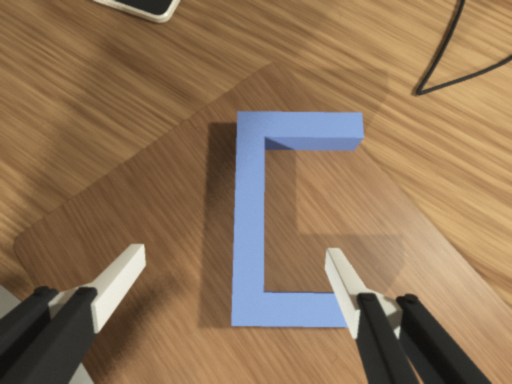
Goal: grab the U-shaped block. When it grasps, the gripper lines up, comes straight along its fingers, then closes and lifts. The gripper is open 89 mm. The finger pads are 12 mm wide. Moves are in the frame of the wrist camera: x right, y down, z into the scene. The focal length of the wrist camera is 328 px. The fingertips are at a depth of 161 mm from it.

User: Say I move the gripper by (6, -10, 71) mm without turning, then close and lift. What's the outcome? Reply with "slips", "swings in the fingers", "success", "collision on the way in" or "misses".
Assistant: success
